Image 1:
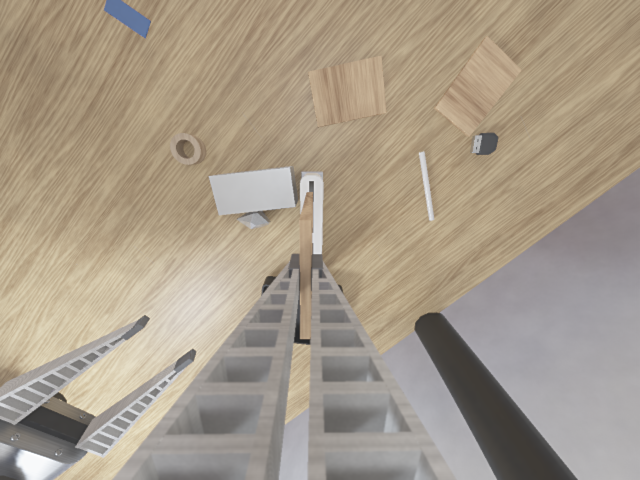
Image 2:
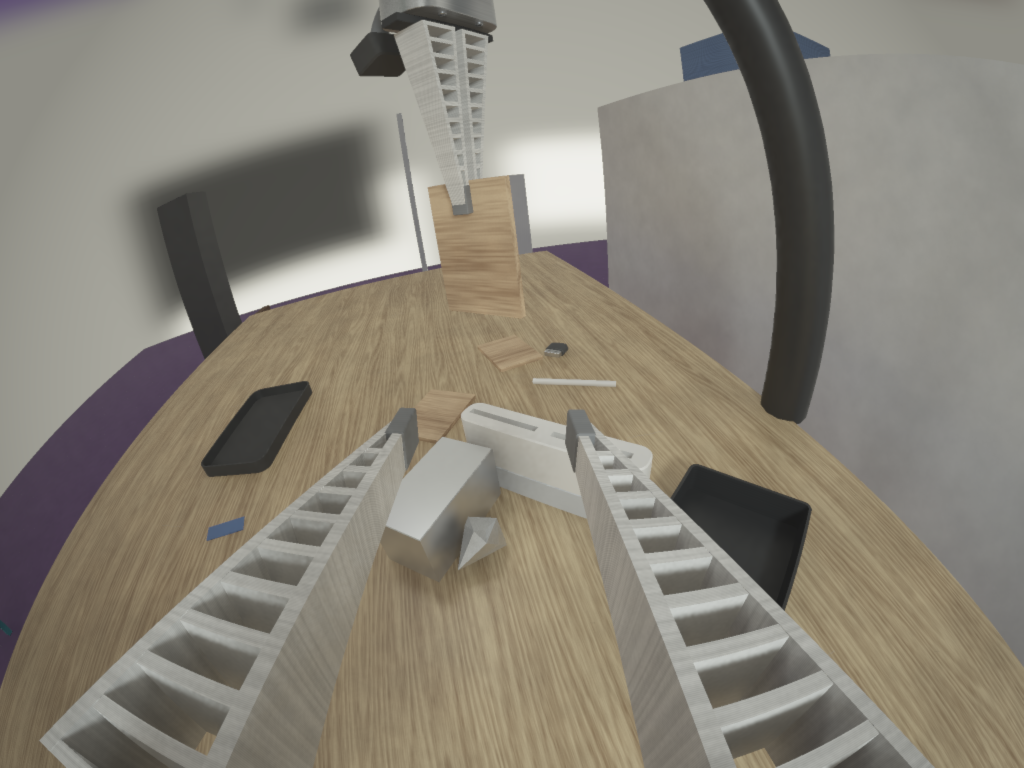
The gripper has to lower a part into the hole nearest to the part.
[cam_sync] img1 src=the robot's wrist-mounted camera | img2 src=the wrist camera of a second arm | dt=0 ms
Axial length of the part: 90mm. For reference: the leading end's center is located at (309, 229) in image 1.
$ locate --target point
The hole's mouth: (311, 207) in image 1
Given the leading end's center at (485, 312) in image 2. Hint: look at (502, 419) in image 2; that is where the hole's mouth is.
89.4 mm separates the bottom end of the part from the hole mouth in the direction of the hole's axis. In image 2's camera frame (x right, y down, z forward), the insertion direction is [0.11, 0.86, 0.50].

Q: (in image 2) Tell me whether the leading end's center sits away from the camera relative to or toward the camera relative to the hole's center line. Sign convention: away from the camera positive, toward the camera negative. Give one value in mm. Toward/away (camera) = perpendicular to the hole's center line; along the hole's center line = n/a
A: -0.2
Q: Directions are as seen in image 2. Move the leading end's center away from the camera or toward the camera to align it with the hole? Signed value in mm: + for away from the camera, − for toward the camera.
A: 0.2
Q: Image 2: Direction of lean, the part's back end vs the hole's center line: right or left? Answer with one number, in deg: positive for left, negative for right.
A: 0
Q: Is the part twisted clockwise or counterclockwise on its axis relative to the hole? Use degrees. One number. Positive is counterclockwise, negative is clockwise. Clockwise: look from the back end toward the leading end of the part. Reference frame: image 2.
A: 0
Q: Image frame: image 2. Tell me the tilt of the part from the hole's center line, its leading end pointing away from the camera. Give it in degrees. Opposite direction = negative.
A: 0
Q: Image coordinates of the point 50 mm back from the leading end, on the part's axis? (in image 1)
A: (307, 252)
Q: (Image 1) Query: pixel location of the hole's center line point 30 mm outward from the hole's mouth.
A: (310, 213)
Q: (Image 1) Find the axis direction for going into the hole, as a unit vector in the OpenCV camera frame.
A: [-0.02, -0.33, 0.94]
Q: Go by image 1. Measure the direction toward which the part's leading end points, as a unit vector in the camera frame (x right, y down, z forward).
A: [-0.02, -0.33, 0.94]
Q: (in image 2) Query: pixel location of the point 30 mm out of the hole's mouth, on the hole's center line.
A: (497, 387)
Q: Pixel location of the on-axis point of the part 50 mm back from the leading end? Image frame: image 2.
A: (474, 241)
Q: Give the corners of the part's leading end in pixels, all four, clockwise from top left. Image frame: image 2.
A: (449, 310), (454, 308), (525, 316), (521, 318)
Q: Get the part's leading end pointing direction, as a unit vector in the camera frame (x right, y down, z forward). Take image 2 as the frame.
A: [0.12, 0.86, 0.50]
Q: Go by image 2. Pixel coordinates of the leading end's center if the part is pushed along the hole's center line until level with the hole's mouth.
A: (501, 419)
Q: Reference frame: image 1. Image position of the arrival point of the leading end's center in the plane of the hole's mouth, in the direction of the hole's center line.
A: (311, 207)
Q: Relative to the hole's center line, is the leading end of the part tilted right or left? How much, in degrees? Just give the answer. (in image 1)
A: 0°
